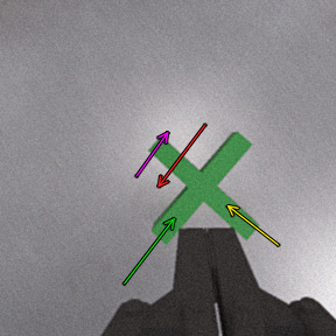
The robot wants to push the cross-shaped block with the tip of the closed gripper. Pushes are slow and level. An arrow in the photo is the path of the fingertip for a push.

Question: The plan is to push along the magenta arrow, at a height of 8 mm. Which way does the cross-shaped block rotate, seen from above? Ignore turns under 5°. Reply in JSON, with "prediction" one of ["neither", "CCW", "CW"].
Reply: {"prediction": "CW"}
